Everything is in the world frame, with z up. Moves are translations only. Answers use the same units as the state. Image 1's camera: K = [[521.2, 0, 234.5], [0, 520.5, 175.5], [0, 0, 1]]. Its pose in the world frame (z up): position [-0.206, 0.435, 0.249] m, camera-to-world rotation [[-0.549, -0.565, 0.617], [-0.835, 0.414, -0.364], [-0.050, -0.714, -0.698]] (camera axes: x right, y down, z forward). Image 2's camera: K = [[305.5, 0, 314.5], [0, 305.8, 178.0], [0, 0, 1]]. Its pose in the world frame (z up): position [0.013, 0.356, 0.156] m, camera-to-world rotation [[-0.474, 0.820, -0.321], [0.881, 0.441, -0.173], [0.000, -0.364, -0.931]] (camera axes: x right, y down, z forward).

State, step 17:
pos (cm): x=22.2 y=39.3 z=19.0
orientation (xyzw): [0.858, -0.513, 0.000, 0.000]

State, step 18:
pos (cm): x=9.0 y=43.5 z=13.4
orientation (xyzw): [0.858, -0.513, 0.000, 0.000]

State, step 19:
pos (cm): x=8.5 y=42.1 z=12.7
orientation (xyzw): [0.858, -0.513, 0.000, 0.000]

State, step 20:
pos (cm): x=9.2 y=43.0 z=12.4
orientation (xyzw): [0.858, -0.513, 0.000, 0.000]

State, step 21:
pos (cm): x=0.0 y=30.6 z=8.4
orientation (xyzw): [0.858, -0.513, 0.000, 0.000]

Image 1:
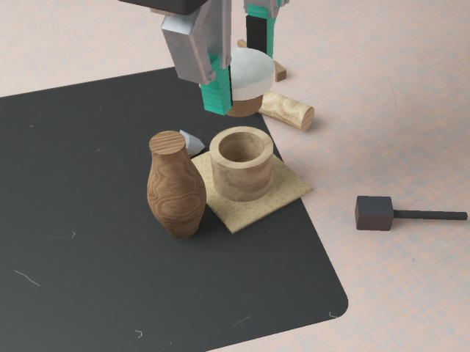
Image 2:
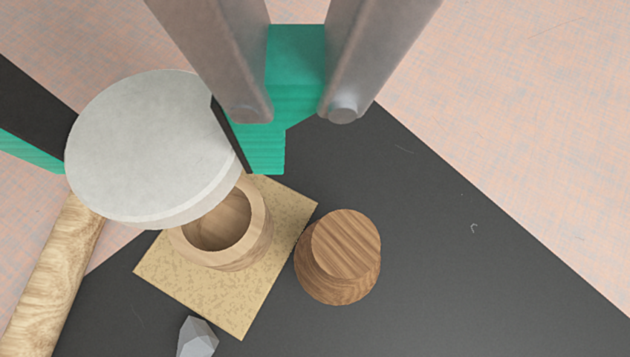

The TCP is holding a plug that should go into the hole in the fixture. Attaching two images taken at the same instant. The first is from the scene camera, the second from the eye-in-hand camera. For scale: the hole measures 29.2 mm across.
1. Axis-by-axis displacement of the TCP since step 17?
x=-22.2 y=-8.7 z=-10.6
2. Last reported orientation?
[0.858, -0.513, 0.000, 0.000]
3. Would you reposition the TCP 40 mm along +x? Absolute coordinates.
x=4.0 y=30.6 z=8.4
